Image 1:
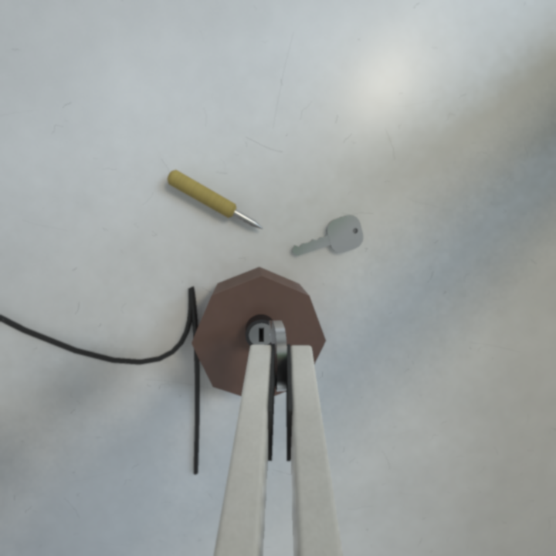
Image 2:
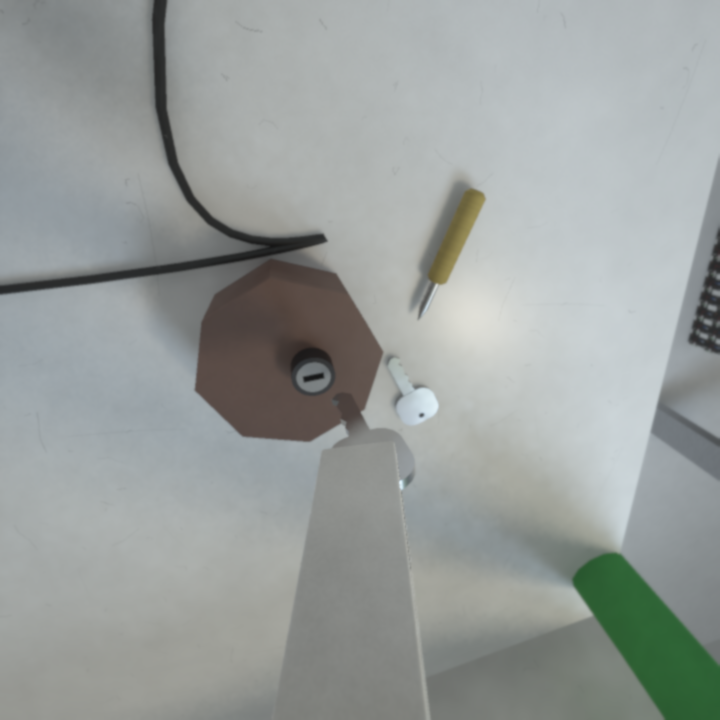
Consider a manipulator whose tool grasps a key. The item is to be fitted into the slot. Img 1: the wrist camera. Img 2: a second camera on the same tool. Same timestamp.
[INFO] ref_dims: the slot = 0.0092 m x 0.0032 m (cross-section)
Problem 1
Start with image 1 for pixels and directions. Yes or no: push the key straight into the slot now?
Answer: No. Tilt the key's tail end 5 deg away from the camera, pivoting on its leading end. Move the key 7 mm left and 8 mm away from the camera. Then slide it straight in.
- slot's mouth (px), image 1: [261, 334]
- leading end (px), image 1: [271, 326]
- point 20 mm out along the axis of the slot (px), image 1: [263, 349]
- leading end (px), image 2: [339, 395]
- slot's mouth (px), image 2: [313, 377]
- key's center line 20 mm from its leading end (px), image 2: [353, 423]
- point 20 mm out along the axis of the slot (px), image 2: [318, 403]
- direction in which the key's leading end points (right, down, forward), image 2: [-0.29, -0.42, 0.86]
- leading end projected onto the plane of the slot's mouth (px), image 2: [336, 382]
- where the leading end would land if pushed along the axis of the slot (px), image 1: [269, 320]
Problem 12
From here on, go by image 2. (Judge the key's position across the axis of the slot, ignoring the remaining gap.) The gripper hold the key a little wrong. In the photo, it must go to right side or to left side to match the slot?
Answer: Left side
